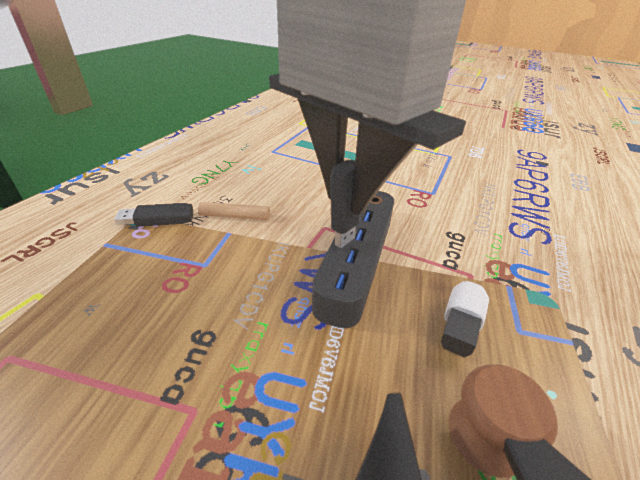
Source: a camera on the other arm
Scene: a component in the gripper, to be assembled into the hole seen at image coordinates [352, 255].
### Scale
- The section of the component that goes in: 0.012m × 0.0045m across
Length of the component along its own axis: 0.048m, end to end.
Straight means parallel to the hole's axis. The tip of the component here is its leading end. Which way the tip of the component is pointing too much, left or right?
It points too much to the right.
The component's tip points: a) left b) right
b
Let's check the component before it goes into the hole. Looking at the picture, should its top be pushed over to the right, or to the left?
Right
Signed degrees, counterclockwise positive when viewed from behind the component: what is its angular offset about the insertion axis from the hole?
-27
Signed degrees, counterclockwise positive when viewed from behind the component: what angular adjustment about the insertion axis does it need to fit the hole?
+27
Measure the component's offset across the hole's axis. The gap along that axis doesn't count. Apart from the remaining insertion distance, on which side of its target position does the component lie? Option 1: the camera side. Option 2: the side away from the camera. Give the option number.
2
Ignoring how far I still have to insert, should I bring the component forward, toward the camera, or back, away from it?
I should bring it forward.
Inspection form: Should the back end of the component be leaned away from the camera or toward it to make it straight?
The back end should be leaned 4° away from the camera.
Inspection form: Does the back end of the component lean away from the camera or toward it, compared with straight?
The back end leans 4° toward the camera.
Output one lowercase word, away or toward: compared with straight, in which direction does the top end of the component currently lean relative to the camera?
toward
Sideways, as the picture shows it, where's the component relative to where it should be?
Too far left
